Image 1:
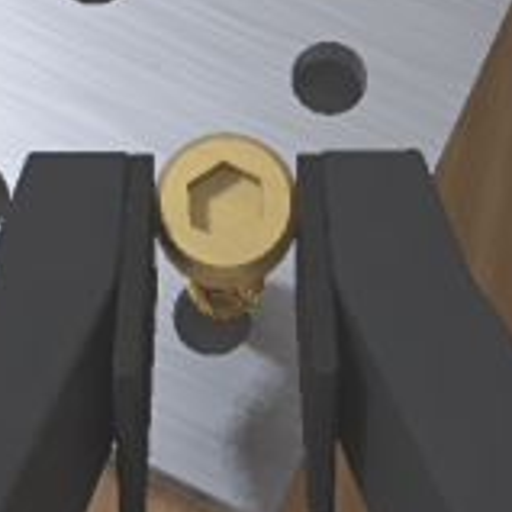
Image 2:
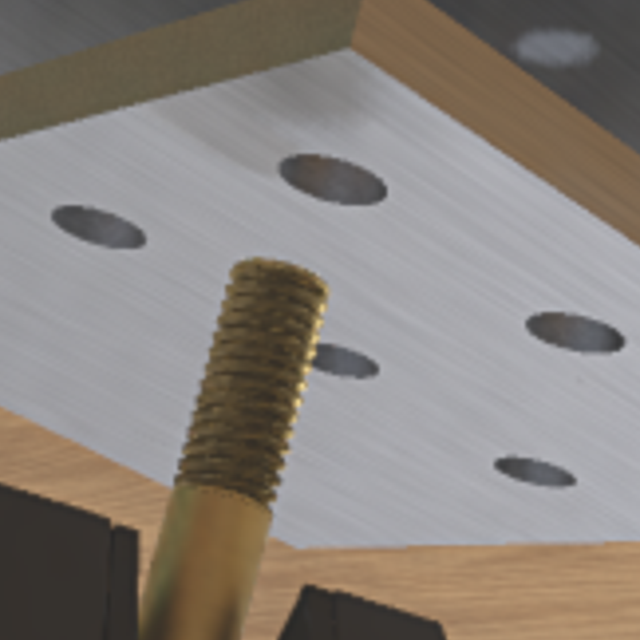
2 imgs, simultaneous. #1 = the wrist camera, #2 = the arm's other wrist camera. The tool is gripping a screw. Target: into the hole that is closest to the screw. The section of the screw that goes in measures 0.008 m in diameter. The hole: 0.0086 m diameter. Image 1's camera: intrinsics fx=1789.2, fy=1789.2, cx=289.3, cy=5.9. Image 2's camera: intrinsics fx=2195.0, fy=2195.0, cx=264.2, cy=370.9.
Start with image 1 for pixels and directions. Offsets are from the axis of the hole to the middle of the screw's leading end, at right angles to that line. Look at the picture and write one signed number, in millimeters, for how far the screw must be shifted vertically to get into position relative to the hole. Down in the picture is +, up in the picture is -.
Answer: +2.2 mm
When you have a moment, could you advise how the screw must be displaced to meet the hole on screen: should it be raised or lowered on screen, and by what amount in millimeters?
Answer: Lowered, 2.2 mm
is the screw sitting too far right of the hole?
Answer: yes
